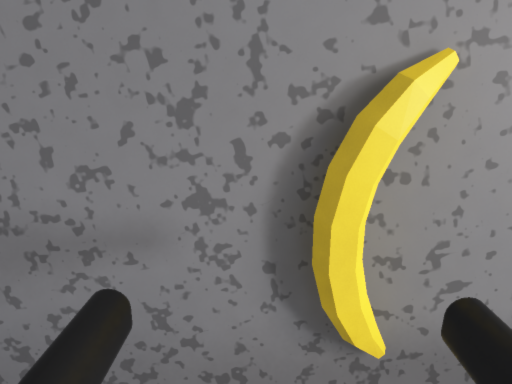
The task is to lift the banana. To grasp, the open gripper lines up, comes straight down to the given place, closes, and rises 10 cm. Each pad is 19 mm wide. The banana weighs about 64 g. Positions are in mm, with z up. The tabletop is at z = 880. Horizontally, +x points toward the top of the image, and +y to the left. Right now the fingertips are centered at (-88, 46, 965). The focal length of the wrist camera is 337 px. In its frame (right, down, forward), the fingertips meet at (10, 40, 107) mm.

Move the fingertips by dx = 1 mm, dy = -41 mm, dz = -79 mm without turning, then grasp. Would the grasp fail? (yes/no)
no
